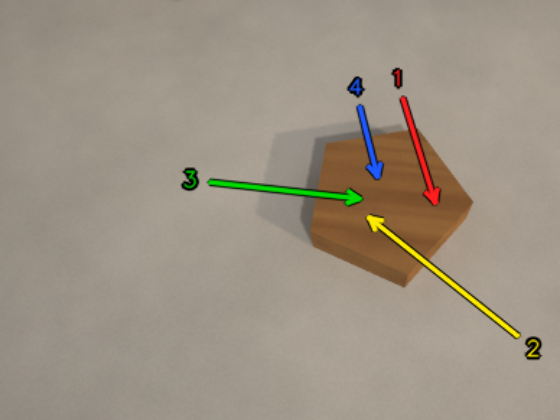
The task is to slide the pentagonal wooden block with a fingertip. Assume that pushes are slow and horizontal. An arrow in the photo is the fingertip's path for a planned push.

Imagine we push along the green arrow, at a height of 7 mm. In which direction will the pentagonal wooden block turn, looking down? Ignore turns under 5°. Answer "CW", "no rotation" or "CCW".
no rotation
